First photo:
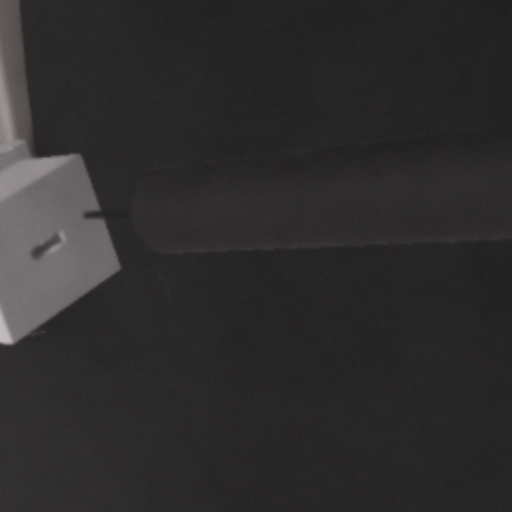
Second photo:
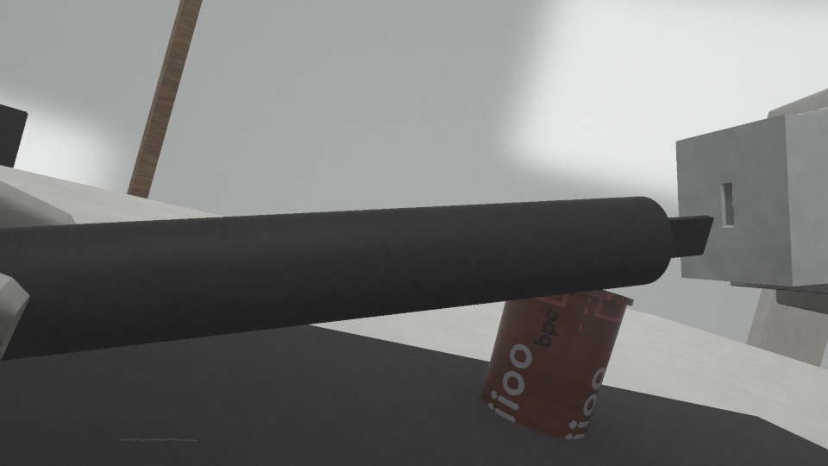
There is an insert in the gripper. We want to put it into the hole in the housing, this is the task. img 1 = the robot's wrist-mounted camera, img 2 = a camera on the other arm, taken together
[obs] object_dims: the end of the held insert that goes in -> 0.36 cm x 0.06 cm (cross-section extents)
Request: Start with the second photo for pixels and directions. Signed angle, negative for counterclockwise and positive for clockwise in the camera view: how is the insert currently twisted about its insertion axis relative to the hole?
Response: 23°
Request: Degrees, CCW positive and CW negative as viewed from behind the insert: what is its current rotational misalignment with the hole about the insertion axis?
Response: -23°
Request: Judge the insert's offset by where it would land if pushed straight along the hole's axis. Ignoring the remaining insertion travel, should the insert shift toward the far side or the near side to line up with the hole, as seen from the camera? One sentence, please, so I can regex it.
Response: It should shift toward the far side.
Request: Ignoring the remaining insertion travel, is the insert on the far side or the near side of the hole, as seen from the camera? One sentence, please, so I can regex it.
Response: It is on the near side.
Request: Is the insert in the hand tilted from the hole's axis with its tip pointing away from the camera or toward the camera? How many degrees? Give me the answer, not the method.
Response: away, 1°
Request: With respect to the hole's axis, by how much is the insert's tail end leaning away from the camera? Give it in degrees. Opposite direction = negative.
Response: -1
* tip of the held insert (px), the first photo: (98, 215)
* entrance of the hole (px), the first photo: (47, 246)
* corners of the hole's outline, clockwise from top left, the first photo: (31, 251), (60, 232), (63, 241), (34, 260)
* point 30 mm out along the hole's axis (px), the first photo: (346, 241)
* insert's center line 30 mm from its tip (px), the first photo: (427, 188)
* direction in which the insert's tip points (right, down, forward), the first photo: [-0.64, 0.06, 0.77]
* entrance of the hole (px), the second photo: (727, 205)
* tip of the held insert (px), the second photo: (705, 235)
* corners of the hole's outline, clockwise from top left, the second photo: (722, 185), (730, 184), (732, 225), (724, 225)
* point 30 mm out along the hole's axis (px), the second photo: (428, 211)
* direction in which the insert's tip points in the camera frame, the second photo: [0.95, -0.06, 0.31]
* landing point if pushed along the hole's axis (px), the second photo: (744, 233)
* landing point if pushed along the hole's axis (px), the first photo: (62, 216)
